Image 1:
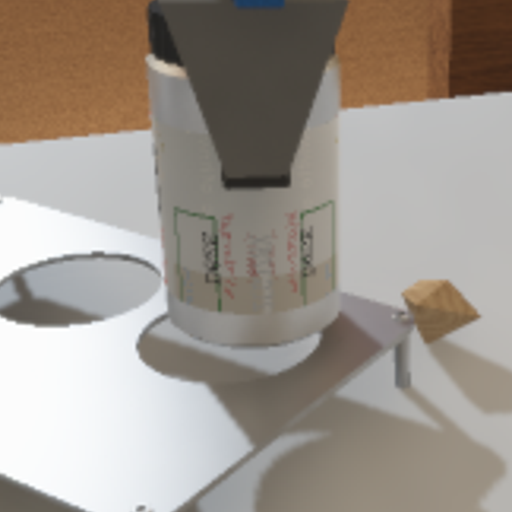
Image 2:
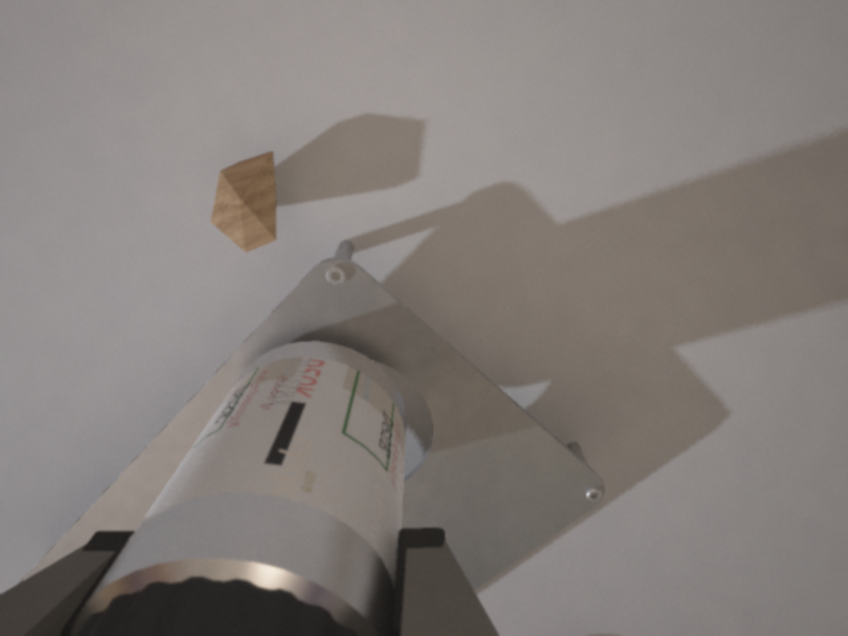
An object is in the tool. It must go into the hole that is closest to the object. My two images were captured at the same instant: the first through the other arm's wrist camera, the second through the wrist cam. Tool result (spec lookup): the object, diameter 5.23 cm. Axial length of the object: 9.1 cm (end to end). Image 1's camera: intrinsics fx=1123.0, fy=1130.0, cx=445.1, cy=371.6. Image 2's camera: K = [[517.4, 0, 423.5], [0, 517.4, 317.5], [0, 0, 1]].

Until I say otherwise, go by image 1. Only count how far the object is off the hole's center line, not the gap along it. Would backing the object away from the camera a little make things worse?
Yes
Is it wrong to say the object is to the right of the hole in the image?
No
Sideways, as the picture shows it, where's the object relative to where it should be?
Too far right
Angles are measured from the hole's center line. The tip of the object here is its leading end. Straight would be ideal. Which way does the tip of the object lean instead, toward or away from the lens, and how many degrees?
Toward the lens, 2°
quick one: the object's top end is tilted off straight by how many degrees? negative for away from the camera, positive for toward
-2°
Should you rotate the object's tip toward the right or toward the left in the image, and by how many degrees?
Toward the right, 3°
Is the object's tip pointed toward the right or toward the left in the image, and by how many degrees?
Toward the left, 3°
